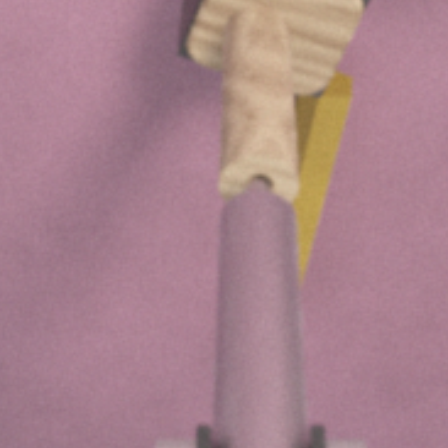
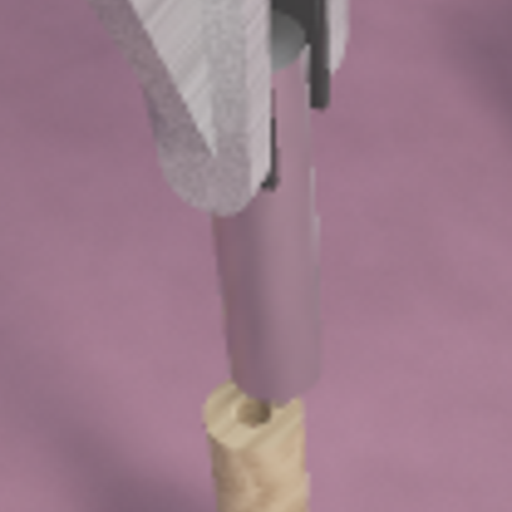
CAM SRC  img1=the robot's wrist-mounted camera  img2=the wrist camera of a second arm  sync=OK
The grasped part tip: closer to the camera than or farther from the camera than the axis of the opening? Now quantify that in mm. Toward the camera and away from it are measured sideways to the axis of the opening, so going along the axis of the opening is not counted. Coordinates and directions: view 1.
3.7 mm closer

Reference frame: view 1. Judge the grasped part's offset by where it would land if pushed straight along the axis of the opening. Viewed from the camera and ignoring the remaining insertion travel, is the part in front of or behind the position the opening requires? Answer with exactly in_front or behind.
in_front

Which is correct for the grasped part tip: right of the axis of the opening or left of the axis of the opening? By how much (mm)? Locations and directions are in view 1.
0.2 mm left

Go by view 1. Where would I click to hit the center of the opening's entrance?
(258, 185)

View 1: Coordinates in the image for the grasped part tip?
(257, 186)

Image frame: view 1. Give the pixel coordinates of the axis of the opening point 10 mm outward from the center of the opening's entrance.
(259, 233)

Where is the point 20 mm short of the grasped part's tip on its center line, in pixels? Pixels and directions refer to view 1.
(258, 292)

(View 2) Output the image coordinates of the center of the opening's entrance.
(253, 411)

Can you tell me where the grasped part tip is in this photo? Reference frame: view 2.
(278, 399)

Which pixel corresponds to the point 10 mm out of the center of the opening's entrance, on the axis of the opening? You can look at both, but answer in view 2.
(248, 360)

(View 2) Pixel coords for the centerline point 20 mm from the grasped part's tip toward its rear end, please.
(269, 289)

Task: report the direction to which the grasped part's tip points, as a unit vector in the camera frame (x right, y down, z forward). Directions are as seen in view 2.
[0.15, 0.64, 0.75]

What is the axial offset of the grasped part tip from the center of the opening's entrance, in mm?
4.0

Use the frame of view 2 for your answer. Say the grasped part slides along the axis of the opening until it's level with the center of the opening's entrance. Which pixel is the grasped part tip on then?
(280, 419)

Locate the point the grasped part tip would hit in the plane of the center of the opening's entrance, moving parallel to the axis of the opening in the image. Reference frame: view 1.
(257, 167)
